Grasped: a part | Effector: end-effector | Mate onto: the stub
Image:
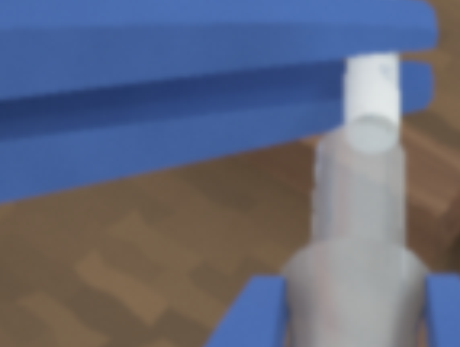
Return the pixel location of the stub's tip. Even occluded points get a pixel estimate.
[372, 133]
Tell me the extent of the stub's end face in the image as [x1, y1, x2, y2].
[345, 113, 398, 152]
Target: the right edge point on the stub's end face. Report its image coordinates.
[399, 133]
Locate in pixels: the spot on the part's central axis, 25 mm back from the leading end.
[355, 308]
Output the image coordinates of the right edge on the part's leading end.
[403, 154]
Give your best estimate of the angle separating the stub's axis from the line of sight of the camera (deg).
43.4°
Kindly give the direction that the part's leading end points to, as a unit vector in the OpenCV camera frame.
[0.02, -0.82, 0.57]
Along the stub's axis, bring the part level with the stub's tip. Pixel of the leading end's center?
[360, 131]
